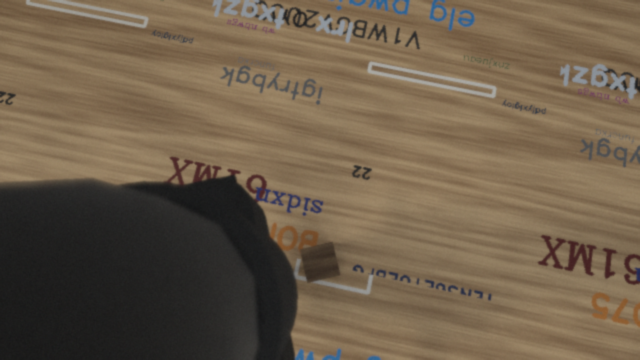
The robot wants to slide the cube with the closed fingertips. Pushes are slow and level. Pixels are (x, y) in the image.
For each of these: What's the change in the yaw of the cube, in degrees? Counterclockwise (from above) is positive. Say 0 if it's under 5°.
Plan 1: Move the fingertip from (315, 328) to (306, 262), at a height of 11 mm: -54
